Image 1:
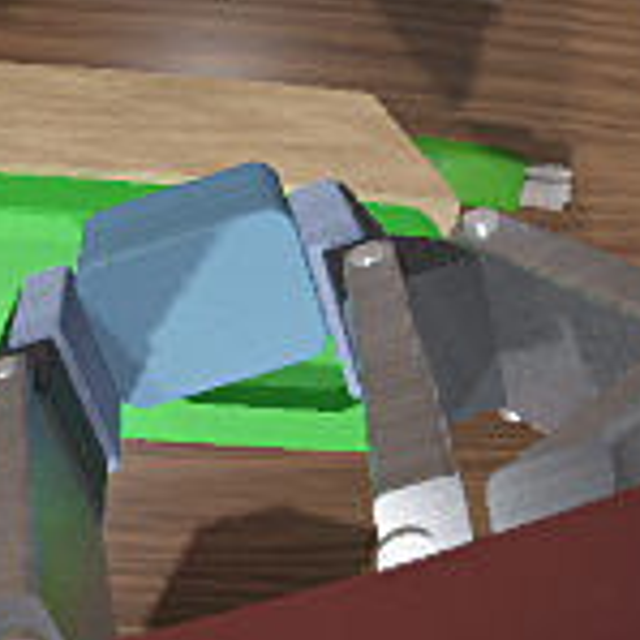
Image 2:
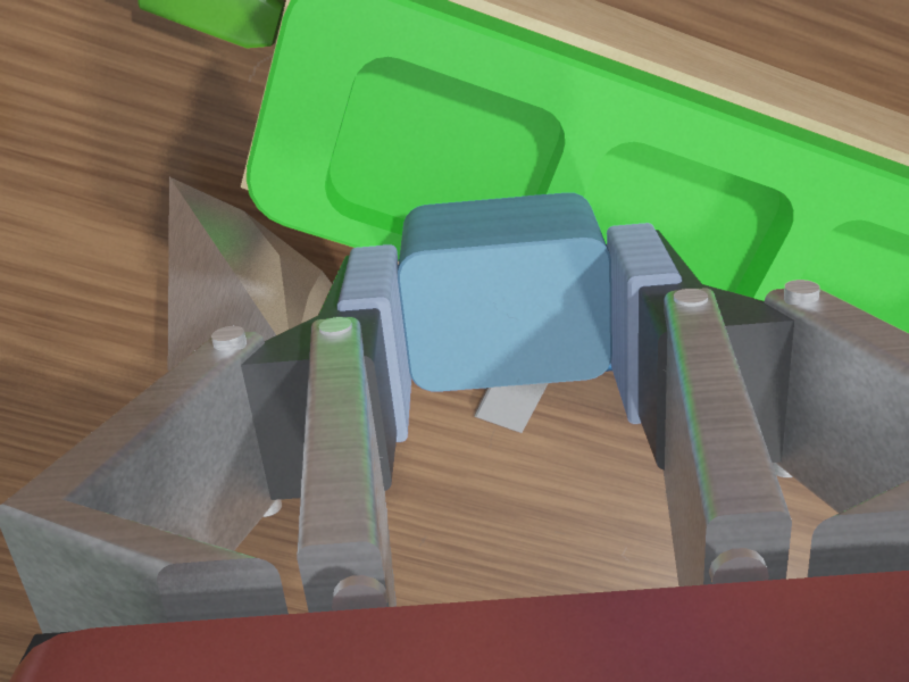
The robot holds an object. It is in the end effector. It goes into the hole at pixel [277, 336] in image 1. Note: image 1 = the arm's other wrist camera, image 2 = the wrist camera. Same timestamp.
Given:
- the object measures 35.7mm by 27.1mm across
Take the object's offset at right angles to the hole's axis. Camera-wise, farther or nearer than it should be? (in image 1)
Nearer
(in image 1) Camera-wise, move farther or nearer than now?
Farther
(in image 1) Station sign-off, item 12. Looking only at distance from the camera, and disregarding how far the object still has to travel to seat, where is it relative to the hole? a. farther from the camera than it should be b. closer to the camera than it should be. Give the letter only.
b
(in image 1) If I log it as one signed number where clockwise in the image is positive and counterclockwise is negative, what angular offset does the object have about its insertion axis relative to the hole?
-24°
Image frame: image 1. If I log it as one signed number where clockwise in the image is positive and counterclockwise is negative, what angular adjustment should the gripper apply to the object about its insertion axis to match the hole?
24°
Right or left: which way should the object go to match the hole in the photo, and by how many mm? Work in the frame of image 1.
Right, 11.4 mm
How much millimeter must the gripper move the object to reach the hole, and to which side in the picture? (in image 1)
11.4 mm to the right
